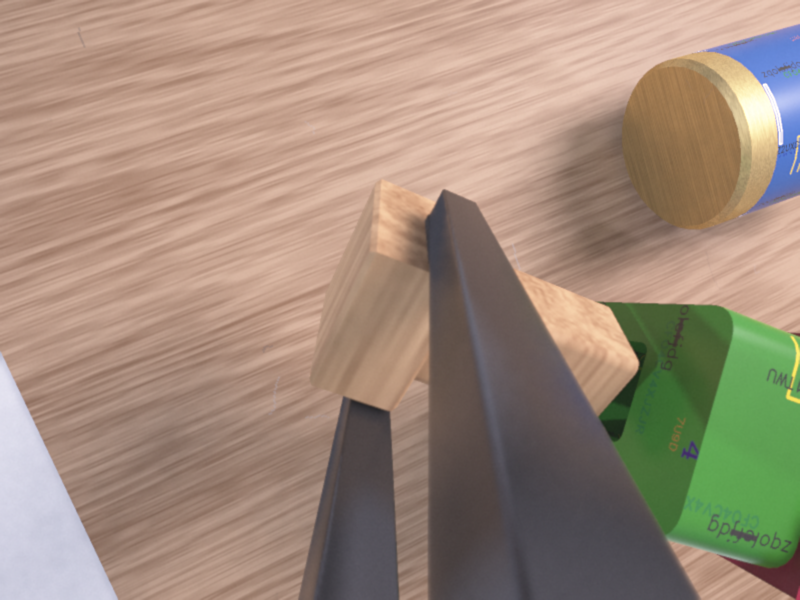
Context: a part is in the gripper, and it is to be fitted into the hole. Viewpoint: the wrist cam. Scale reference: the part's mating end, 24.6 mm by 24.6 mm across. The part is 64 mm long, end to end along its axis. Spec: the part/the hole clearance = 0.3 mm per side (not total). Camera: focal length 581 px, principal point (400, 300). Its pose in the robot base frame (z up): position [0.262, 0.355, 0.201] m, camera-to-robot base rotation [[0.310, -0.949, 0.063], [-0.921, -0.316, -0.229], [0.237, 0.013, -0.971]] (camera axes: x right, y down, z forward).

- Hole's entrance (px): (604, 385)
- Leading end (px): (592, 369)
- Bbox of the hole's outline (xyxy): [565, 335, 649, 444]
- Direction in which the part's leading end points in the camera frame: [0.91, 0.34, 0.23]
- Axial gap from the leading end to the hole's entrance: 10 mm
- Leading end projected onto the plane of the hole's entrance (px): (626, 381)
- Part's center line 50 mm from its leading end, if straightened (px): (401, 304)
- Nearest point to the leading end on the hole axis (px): (570, 374)
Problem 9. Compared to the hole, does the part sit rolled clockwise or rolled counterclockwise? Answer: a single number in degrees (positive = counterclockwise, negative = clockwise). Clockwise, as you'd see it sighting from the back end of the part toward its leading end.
-35
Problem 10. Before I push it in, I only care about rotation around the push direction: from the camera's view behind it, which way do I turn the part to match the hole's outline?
Counterclockwise
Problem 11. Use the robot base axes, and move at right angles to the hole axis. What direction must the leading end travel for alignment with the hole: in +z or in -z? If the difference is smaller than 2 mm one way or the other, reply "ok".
-z
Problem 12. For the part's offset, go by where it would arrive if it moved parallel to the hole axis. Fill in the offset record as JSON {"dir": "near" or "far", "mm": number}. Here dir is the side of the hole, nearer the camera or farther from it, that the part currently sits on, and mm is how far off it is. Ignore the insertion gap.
{"dir": "near", "mm": 8}
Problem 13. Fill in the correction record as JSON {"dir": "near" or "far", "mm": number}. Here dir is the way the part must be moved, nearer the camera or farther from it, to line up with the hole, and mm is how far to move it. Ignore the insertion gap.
{"dir": "far", "mm": 8}
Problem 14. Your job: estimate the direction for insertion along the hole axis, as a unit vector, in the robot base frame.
[0.00, -1.00, 0.00]
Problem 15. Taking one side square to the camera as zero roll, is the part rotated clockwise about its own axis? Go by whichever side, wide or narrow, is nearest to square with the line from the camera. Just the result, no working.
Yes
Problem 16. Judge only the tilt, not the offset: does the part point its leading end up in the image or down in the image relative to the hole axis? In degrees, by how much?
Down, 2°
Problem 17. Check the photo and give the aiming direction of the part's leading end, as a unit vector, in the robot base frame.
[-0.03, -1.00, 0.00]
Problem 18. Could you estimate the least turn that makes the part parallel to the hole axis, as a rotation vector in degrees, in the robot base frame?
[0, 0, 2]
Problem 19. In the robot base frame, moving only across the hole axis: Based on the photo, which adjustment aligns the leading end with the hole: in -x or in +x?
-x
